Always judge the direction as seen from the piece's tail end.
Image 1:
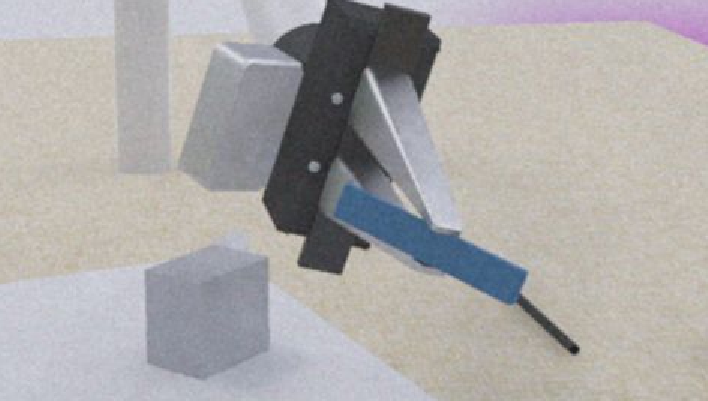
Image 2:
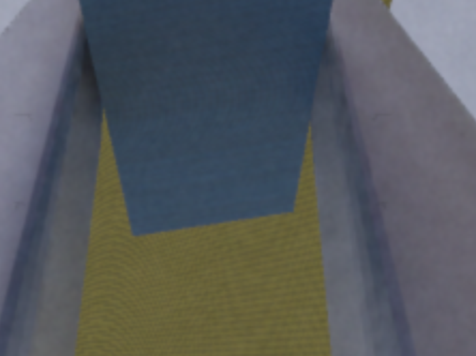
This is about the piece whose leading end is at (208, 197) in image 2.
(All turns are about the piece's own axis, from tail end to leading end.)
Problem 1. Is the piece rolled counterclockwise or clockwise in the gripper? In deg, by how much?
8.9 degrees counterclockwise
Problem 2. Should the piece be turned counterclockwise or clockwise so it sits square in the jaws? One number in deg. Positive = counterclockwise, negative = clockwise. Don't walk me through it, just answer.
-8.9
